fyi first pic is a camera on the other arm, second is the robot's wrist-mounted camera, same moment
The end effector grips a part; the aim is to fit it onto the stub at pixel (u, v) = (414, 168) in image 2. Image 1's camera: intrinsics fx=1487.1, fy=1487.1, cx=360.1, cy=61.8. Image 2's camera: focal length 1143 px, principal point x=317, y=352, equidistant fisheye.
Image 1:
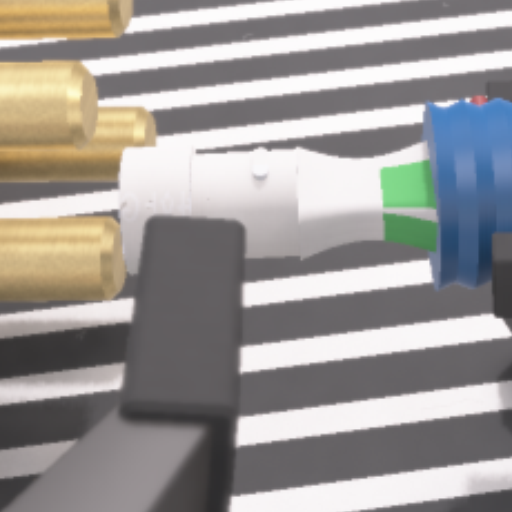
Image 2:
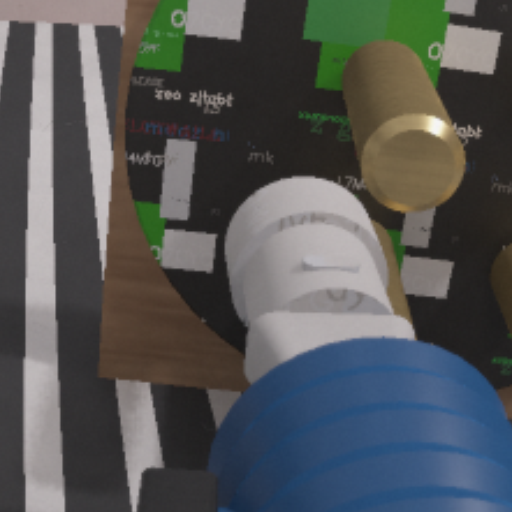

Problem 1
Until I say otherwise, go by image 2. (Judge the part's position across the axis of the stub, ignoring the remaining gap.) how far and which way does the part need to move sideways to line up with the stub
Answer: 21 mm right
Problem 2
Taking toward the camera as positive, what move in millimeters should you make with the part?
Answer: 5 mm
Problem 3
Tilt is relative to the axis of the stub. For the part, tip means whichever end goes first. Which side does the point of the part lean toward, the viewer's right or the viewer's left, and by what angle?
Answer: The viewer's left, 4.9°
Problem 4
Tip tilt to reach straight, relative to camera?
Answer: 4.1° away from the camera.
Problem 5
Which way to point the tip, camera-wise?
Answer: Away from the camera.
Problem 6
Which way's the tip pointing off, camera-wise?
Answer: Toward the camera.
